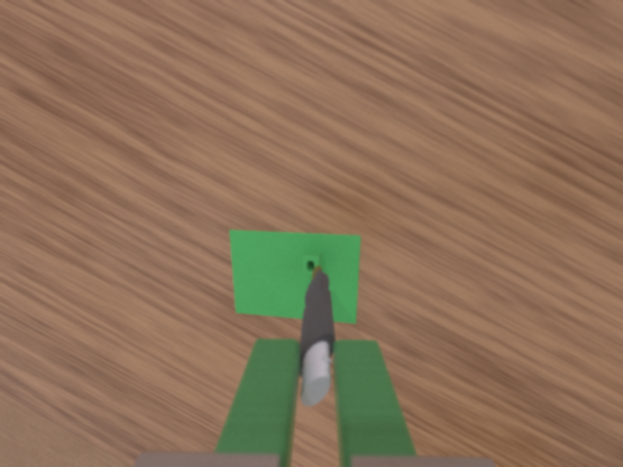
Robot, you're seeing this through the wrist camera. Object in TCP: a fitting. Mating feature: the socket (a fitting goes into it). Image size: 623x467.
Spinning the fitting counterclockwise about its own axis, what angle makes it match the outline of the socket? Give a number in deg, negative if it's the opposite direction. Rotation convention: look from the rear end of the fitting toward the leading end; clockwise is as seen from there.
+32

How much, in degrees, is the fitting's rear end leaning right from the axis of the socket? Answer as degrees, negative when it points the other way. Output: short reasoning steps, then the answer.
Leading end at (317, 270)
50 mm back along its center line: (316, 323)
If it were straight, that would be at (299, 321)
The difference has a component of 16.3 px right
At about 2.64 px/mm, that's 16.3 / 2.64 = 6.2 mm
Its rear end leans asin(6.2 / 50) = 7° that way, so its leading end points left
Final answer: +7

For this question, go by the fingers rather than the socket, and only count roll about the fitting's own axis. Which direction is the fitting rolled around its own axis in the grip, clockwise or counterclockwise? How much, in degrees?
Clockwise, 32°

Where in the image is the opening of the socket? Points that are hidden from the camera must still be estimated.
(310, 266)

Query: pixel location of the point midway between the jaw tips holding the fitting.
(316, 353)

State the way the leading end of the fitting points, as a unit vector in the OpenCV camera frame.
[0.01, -0.25, 0.97]

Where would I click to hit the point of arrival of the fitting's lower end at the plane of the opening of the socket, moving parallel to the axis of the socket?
(318, 266)
